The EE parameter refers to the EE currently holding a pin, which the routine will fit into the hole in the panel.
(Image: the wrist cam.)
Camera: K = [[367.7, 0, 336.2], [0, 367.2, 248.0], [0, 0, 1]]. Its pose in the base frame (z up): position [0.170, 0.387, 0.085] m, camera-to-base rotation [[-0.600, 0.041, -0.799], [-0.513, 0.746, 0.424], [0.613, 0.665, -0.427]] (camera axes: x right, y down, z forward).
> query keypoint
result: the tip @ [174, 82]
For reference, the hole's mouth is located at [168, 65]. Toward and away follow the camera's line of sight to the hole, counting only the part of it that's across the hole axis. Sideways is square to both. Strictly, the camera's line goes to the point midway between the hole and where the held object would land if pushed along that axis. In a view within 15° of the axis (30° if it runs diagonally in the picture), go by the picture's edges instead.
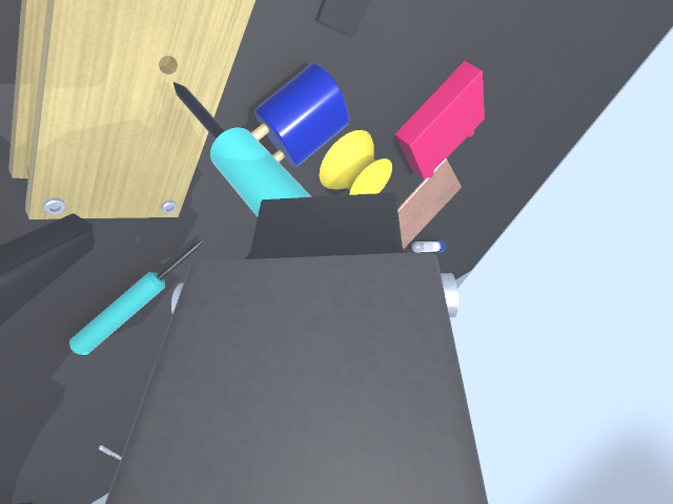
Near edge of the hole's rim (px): [161, 57]
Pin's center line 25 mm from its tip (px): [217, 132]
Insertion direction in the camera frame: [-0.61, -0.66, 0.43]
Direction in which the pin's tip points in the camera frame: [-0.61, -0.67, 0.41]
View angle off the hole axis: 31°
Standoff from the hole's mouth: 8.5 mm
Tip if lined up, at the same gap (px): [181, 79]
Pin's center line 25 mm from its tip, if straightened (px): [217, 131]
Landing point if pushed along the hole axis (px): [161, 68]
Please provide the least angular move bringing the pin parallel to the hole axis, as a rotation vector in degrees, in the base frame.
[1, 1, 0]
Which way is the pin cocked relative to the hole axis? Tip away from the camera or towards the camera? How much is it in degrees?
1° towards
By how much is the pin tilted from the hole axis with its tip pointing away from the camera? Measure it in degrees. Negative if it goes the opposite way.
-1
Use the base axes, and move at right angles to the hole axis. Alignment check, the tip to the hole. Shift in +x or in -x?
-x
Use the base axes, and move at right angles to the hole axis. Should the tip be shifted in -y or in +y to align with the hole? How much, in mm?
1.6 mm -y
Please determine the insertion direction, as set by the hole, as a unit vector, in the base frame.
[0.00, 0.00, -1.00]
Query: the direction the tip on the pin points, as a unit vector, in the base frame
[0.01, -0.01, -1.00]
